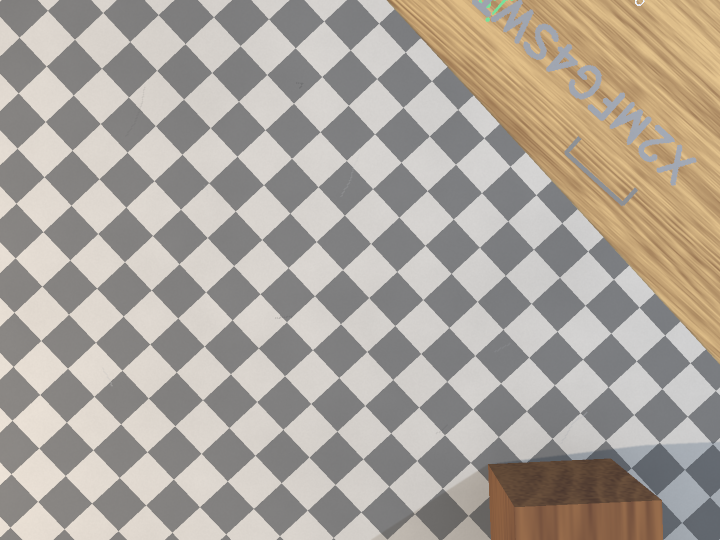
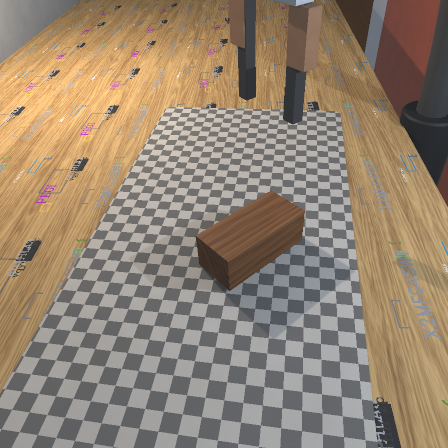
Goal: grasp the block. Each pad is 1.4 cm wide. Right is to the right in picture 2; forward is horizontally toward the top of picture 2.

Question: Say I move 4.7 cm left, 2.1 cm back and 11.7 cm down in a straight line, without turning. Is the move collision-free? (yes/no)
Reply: no
